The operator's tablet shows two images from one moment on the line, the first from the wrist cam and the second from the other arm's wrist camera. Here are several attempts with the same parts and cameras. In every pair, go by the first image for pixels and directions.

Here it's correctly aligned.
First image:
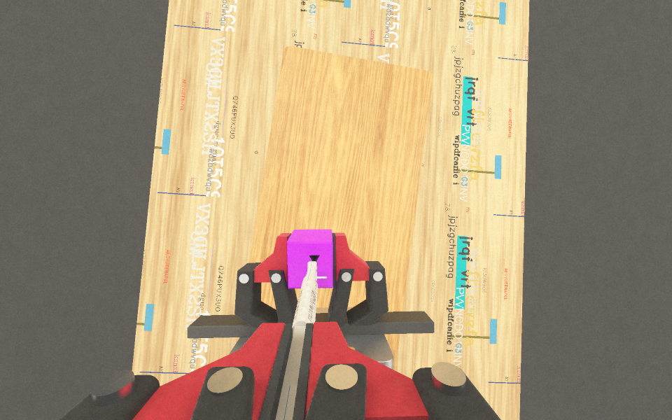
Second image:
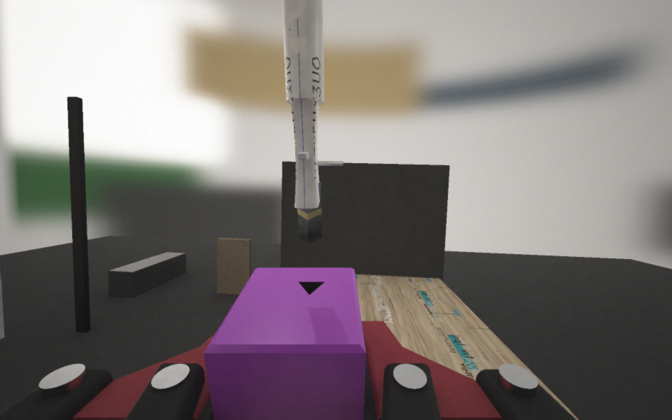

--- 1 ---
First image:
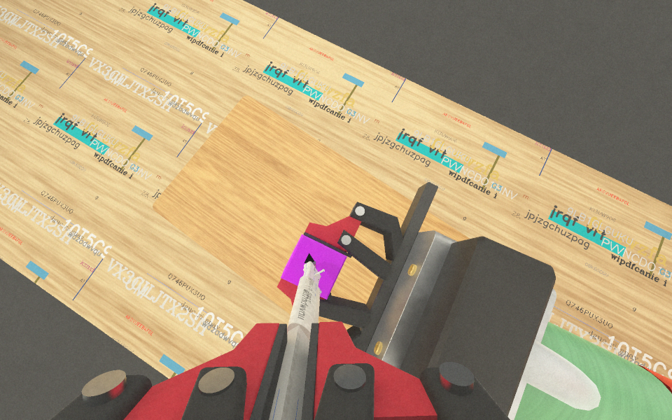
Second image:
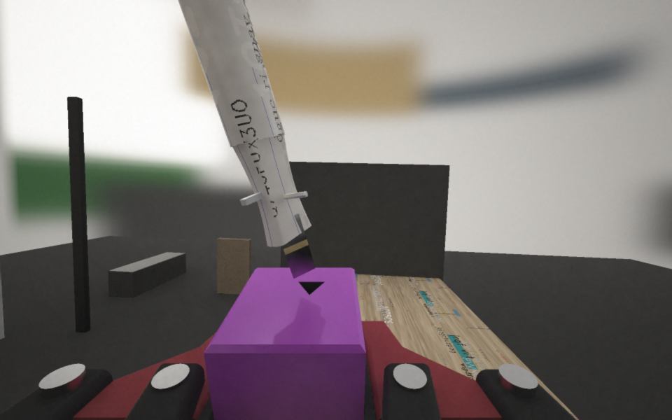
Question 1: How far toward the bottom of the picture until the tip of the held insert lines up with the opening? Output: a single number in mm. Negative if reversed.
-1.9

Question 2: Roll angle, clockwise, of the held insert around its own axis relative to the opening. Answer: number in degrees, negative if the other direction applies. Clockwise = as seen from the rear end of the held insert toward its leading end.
+31

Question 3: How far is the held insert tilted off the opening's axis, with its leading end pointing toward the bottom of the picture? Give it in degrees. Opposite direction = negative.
-13

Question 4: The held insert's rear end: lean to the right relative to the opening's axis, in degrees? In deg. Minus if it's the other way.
-6

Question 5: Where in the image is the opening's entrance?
(309,259)

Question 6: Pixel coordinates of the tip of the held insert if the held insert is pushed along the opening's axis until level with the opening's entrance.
(312,264)
